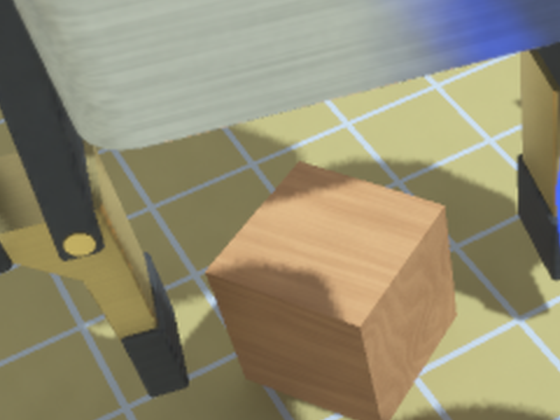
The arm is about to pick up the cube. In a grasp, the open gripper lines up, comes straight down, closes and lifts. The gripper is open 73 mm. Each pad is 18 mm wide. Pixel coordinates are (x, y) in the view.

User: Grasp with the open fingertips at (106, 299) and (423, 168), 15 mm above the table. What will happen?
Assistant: It slips out as the fingers close.
